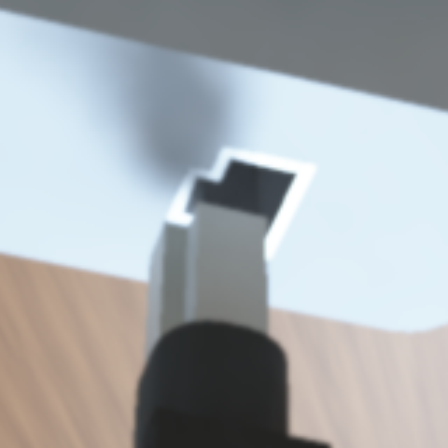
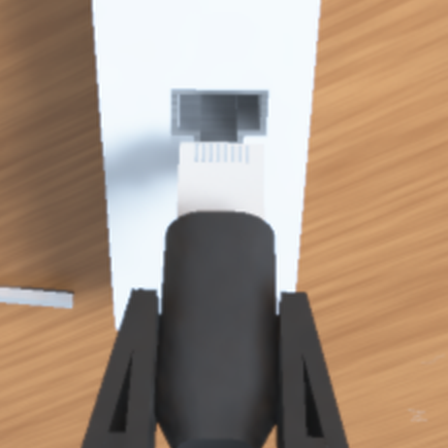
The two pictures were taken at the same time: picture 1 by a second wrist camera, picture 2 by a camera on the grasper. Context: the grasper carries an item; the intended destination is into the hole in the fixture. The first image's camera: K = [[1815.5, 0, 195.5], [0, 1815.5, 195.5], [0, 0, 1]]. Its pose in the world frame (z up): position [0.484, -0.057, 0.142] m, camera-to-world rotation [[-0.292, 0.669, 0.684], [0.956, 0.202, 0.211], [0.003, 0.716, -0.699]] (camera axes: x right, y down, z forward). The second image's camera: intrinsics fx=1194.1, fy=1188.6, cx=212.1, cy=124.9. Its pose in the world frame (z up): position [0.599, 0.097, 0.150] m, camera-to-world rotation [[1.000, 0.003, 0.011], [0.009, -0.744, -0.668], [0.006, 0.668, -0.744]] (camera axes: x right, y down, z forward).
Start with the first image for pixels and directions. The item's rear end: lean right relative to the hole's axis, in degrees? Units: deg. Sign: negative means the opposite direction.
-1.3
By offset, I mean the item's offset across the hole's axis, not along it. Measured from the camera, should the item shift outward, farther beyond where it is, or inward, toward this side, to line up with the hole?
Outward
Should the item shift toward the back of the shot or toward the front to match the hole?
Toward the back
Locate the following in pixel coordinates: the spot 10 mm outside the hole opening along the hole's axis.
(247, 285)
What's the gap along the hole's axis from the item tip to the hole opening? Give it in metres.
0.0062 m
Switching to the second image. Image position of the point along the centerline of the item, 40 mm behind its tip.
(216, 400)
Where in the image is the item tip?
(221, 158)
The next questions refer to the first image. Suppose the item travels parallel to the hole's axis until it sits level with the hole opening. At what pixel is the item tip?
(213, 202)
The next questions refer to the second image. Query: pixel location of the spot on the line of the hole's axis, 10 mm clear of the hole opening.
(220, 160)
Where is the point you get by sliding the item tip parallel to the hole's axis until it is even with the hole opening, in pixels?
(221, 129)
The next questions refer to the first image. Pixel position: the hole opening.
(245, 206)
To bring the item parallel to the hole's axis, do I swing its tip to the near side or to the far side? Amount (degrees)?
near side, 2.0°
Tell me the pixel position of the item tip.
(213, 250)
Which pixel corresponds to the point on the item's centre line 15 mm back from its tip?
(211, 373)
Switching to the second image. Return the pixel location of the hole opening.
(219, 112)
